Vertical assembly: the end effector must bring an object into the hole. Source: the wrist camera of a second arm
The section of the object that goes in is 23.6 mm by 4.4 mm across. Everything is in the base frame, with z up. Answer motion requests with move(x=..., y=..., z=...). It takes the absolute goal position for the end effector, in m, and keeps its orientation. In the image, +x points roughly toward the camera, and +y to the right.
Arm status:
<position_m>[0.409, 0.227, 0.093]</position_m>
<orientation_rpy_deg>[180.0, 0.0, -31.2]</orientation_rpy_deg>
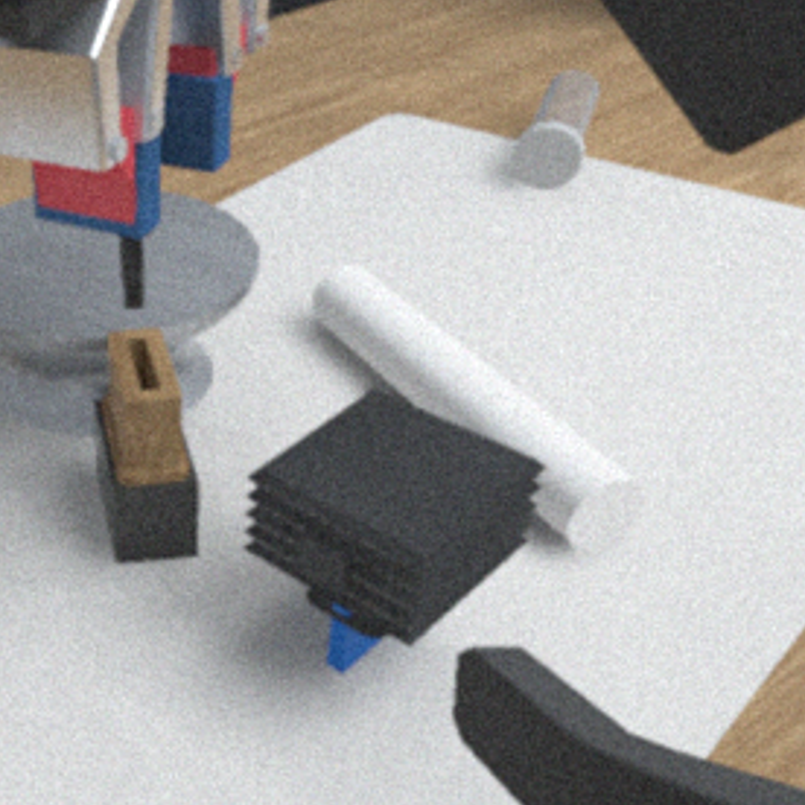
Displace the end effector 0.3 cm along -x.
move(x=0.406, y=0.227, z=0.093)
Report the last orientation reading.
[180.0, 0.0, -31.2]
